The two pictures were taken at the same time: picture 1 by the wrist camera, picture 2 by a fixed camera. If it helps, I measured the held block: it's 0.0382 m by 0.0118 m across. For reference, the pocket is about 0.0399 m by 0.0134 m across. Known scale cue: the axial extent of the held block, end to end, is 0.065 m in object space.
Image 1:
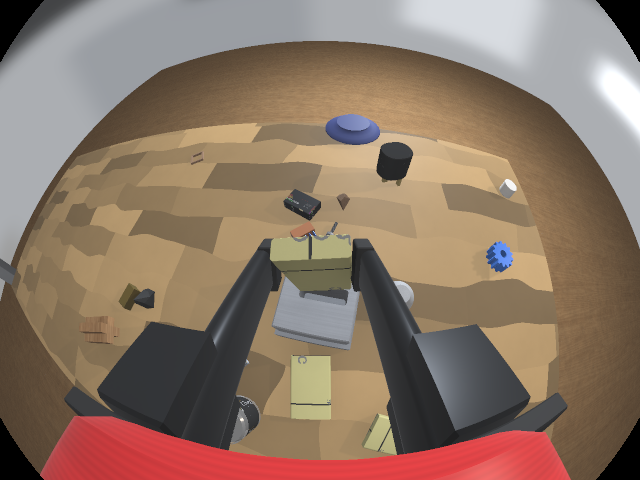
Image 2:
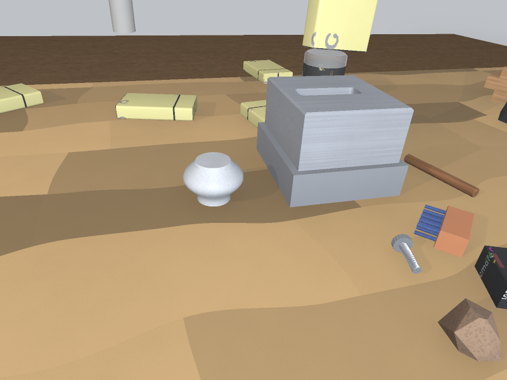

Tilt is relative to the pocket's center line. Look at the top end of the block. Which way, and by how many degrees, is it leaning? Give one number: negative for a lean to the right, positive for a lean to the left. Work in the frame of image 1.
+6°
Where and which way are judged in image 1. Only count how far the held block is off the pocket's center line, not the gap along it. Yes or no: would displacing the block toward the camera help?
Yes
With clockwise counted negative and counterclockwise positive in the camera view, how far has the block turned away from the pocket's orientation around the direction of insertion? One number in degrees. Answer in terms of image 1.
+12°
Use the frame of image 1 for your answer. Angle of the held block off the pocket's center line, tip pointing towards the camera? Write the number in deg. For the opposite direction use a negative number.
-4
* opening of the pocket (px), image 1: (323, 293)
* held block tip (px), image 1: (324, 282)
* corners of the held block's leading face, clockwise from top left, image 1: (299, 275), (350, 273), (351, 289), (298, 291)
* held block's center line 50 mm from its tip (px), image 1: (314, 258)
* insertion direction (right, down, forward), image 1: [0.03, 0.49, 0.87]
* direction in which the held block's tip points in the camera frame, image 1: [0.13, 0.42, 0.90]
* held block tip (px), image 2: (334, 49)
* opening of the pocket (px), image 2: (328, 91)
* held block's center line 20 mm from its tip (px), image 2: (342, 10)
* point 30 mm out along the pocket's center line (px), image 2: (336, 38)
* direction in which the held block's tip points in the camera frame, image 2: [-0.10, 0.90, 0.43]
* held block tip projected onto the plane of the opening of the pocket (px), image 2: (328, 92)
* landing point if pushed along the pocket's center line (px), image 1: (325, 291)
